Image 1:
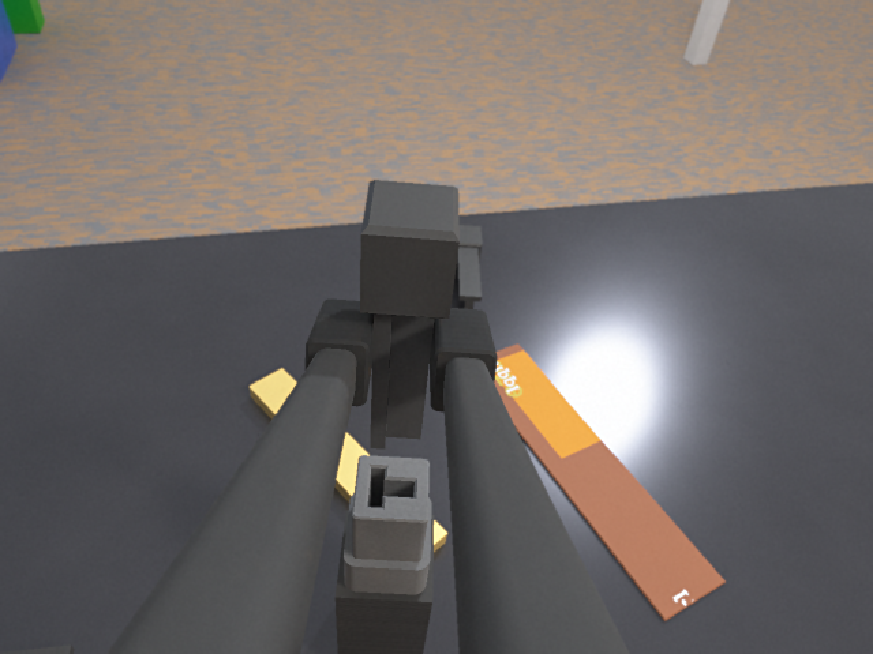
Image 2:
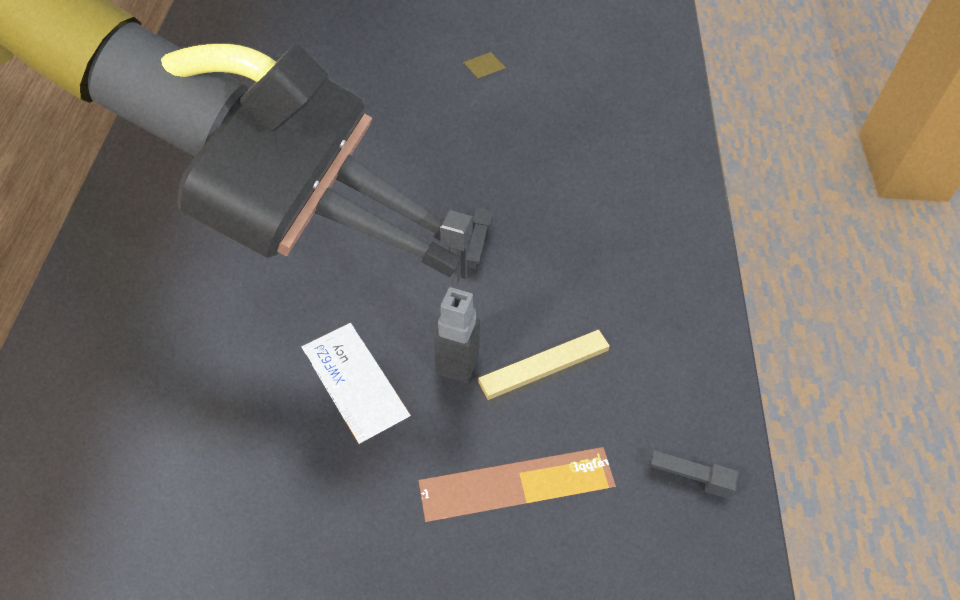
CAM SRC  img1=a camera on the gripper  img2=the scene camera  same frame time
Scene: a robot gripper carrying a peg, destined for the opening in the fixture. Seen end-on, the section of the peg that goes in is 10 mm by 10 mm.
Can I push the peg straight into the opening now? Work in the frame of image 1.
Yes. It's lined up and straight, so guide it straight in.
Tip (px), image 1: [396, 429]
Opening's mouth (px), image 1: [392, 486]
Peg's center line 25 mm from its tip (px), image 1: [402, 343]
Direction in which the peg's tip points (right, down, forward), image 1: [-0.09, 0.72, 0.69]
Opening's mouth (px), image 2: [456, 299]
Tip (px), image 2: [456, 279]
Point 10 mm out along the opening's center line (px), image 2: [456, 290]
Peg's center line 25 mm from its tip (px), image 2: [456, 253]
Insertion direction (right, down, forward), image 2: [-0.02, 0.59, 0.81]
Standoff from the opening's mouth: 21.4 mm
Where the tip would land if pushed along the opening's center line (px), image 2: [456, 299]
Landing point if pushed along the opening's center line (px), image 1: [392, 486]
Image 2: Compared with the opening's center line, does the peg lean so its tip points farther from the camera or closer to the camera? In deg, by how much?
0 degrees
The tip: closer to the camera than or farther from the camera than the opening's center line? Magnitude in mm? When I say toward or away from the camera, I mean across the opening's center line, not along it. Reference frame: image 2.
0.1 mm closer
